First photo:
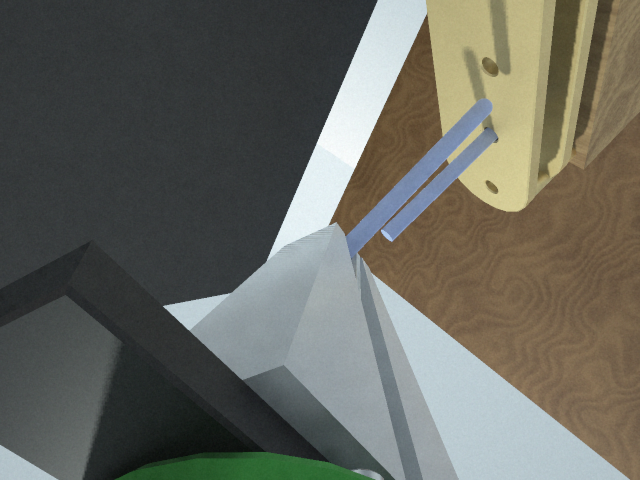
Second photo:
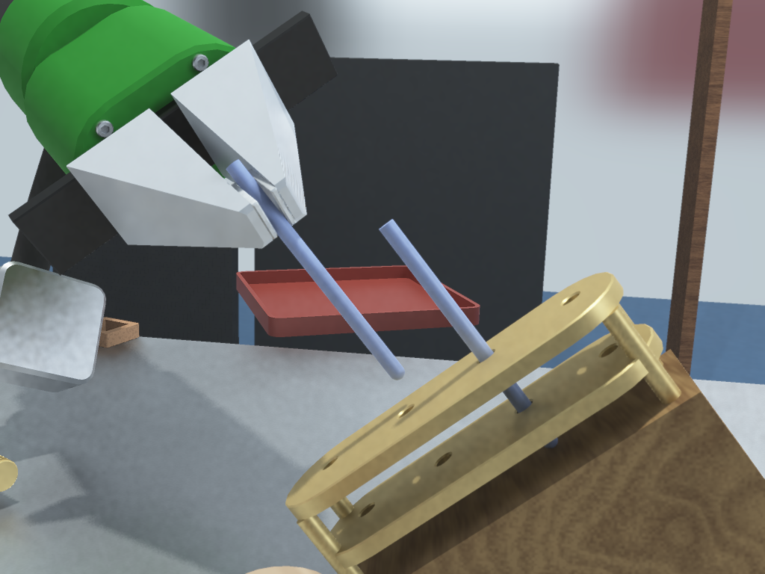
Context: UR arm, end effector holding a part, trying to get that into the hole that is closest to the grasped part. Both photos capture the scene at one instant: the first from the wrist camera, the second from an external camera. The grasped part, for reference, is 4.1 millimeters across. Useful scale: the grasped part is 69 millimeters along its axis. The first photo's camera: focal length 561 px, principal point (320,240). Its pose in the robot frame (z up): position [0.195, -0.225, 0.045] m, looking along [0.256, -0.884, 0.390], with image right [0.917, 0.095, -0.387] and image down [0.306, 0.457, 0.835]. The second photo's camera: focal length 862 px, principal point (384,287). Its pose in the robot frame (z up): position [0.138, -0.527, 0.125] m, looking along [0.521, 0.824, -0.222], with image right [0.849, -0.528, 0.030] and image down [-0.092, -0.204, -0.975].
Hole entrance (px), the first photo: (488,67)
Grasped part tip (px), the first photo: (488,101)
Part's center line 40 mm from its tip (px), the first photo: (375,219)
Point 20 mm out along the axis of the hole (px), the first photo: (431,121)
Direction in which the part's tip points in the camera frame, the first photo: [0.68, -0.69, 0.23]
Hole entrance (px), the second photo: (405,411)
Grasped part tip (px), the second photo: (401,378)
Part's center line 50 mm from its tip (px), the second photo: (279,224)
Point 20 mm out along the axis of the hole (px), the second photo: (357,348)
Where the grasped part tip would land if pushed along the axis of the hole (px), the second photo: (416,397)
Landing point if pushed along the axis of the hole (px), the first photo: (506,84)
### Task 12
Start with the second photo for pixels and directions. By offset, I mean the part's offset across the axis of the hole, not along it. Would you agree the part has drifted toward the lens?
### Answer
No
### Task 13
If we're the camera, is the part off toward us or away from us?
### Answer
away from us
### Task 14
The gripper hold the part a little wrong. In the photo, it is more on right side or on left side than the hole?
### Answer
Right side
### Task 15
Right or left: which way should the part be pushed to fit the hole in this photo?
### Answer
It should be pushed to the left.
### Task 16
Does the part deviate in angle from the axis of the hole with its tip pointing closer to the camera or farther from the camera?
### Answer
Closer
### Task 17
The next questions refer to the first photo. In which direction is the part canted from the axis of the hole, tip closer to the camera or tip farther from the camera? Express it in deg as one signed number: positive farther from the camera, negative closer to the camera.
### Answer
+3
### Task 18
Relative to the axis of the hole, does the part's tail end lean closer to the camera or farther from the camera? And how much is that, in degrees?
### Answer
Closer, 3°
